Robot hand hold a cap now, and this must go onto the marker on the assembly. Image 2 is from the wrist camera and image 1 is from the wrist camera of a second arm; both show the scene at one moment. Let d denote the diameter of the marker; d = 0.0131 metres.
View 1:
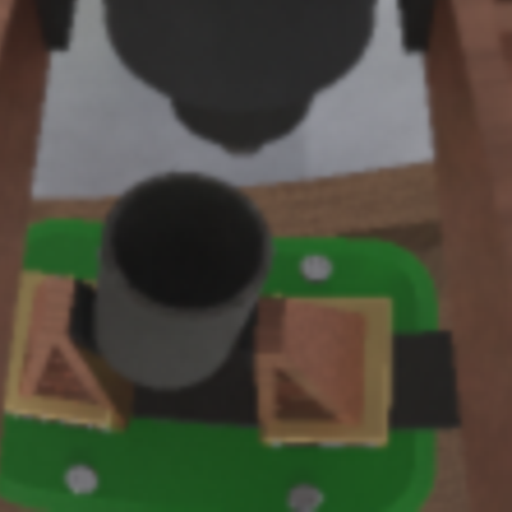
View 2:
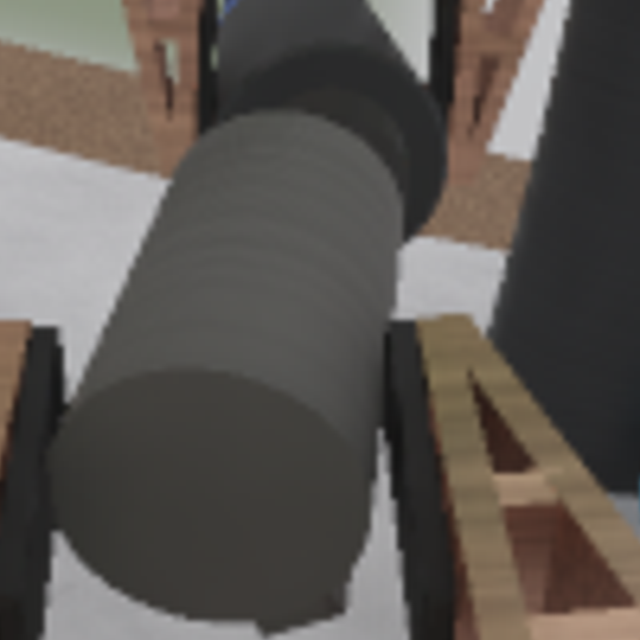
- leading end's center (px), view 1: [187, 243]
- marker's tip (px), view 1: [241, 140]
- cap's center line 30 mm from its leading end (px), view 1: [164, 325]
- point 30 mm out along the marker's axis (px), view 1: [244, 301]
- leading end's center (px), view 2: [283, 218]
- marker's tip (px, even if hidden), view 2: [343, 211]
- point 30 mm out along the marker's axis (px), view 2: [380, 349]
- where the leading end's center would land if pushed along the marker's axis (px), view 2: [278, 171]
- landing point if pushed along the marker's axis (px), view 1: [181, 164]
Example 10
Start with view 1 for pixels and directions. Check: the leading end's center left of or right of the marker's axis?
left
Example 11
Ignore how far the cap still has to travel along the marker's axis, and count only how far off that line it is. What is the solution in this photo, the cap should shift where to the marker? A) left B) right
B
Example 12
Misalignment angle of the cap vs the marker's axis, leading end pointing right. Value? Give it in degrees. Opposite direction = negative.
7
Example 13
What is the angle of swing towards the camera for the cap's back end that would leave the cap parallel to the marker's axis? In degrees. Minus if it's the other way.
12
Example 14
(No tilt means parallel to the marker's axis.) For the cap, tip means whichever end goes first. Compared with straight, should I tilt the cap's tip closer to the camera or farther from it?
Farther from the camera.
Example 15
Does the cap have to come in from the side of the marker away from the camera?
No
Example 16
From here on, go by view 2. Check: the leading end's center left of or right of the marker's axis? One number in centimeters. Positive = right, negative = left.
-0.49
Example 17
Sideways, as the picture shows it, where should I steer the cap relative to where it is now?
Further right
